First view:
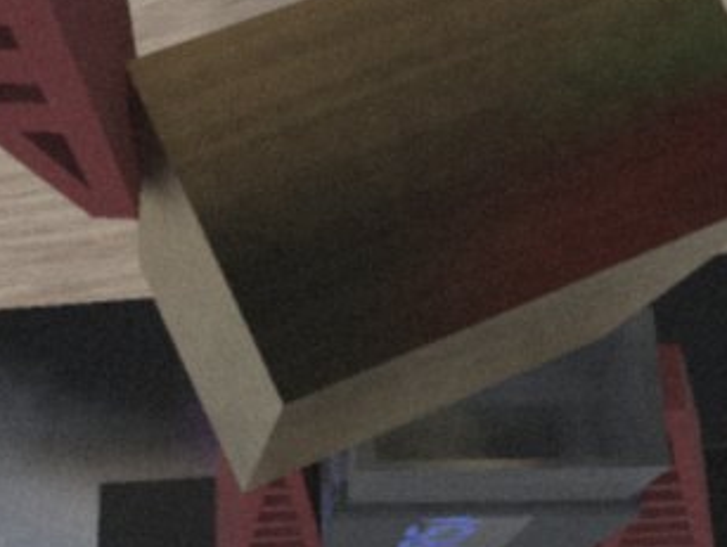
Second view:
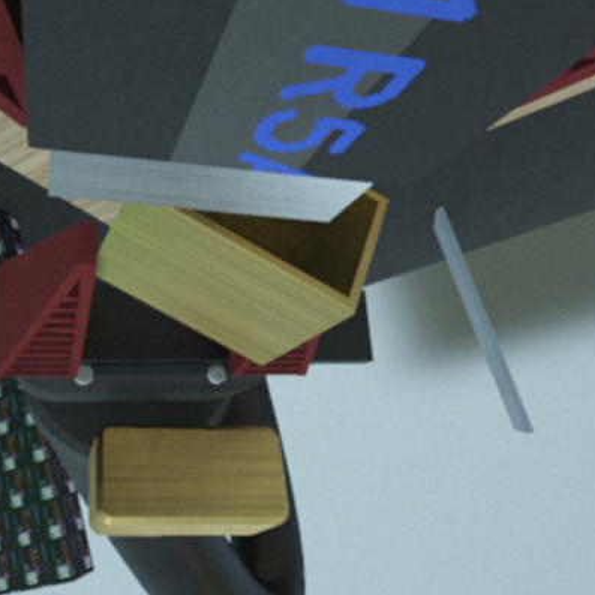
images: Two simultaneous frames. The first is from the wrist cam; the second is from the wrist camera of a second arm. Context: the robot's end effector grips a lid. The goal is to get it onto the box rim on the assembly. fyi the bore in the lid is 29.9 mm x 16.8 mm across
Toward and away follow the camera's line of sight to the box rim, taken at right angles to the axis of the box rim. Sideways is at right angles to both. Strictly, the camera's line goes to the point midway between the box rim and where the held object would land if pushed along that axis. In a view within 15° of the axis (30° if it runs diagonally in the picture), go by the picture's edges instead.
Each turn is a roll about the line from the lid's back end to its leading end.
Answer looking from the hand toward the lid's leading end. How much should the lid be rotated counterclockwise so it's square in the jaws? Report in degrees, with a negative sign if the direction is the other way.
-27
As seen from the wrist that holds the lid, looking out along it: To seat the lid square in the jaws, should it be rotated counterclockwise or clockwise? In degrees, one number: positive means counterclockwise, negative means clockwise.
-27
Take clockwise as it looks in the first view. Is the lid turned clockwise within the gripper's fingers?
No
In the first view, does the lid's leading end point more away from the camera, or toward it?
Away
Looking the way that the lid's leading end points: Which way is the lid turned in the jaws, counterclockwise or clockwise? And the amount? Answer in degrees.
27° counterclockwise
